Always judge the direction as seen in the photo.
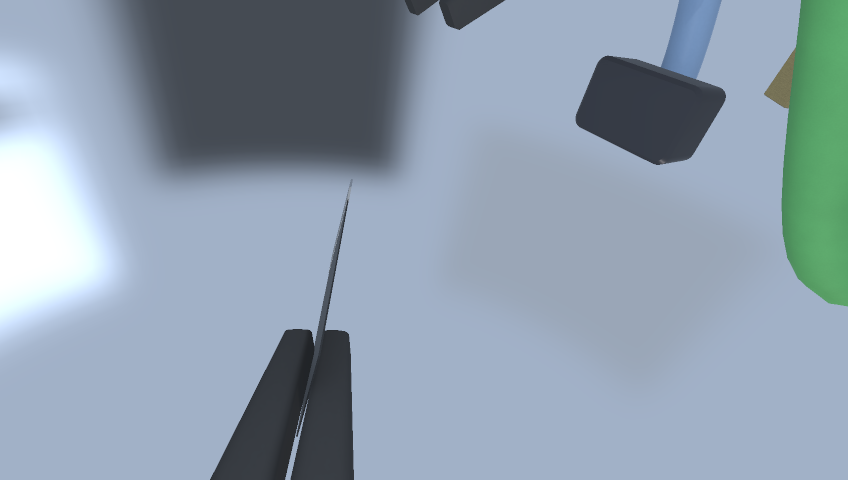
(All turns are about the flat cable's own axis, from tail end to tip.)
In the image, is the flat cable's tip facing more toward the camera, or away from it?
away
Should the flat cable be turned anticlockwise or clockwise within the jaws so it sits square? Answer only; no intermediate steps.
anticlockwise
